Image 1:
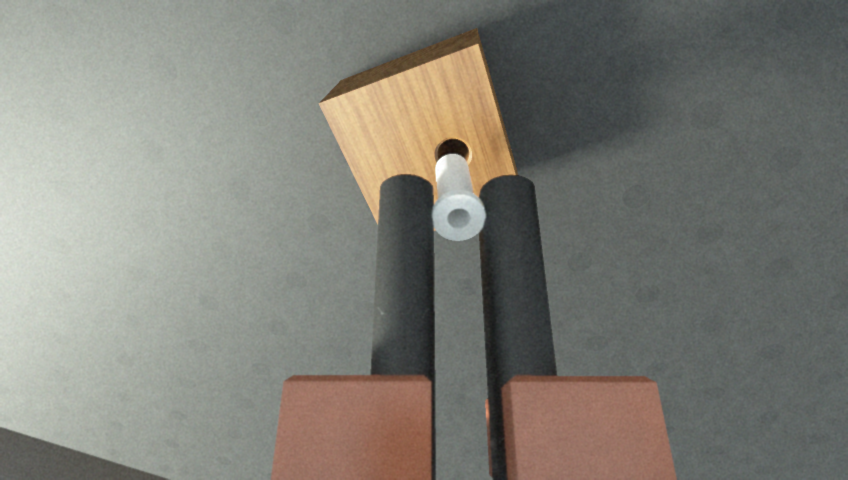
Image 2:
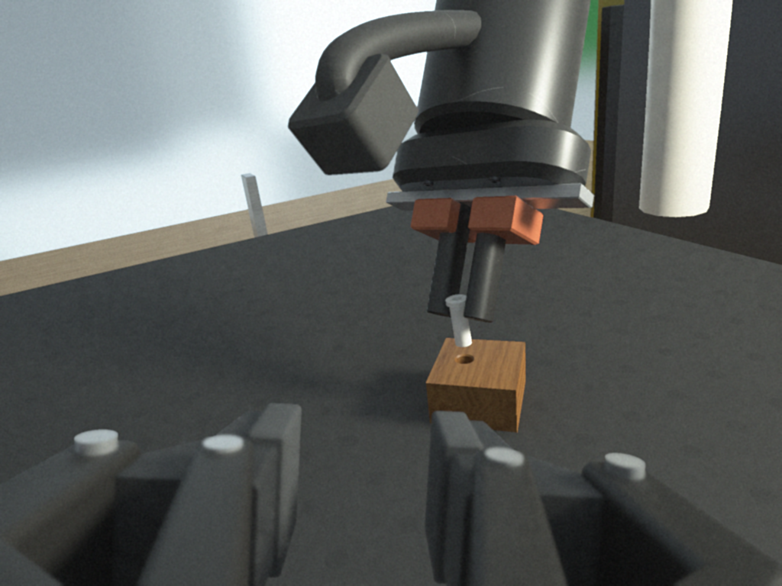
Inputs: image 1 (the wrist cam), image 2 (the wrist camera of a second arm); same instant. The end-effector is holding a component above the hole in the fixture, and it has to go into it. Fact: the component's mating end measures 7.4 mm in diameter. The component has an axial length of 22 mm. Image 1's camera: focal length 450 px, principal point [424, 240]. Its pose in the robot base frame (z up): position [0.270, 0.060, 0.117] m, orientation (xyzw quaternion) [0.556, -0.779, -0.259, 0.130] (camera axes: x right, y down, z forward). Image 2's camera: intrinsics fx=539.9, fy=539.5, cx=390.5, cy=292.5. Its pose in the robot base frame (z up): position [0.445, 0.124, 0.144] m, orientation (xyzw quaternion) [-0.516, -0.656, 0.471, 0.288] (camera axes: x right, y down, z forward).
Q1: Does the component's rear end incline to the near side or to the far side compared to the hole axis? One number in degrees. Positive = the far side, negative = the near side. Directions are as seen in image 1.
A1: -0.4
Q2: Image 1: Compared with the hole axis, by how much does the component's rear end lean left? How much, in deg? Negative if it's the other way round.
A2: -5.2
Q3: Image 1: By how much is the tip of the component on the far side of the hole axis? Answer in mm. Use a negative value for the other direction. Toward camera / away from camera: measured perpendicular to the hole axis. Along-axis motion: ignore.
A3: 0.0
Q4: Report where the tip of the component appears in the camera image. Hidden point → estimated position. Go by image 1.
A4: [452, 169]
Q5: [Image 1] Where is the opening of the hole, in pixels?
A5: [453, 154]
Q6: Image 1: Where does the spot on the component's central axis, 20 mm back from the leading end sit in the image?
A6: [458, 212]
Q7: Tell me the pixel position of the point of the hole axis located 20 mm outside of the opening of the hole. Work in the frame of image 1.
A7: [450, 192]
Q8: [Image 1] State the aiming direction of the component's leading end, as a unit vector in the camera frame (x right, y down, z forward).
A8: [0.00, -0.55, 0.84]
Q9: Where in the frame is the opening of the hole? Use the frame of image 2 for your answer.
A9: [464, 358]
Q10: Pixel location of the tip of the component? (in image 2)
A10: [463, 343]
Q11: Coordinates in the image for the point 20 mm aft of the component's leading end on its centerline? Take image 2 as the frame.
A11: [457, 303]
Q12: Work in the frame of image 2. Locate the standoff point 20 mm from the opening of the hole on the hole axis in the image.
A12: [462, 320]
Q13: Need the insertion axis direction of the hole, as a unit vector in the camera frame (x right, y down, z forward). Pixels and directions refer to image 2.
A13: [0.11, 0.91, 0.39]
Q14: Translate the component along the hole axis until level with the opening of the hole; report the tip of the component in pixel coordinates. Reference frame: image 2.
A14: [464, 358]
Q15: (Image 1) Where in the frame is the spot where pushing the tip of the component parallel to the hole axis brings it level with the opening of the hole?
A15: [453, 154]
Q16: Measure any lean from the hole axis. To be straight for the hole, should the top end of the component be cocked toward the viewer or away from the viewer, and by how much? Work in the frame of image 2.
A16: Toward the viewer, 2.7°
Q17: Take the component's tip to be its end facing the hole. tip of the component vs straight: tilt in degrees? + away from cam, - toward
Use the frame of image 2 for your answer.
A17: -2.7°
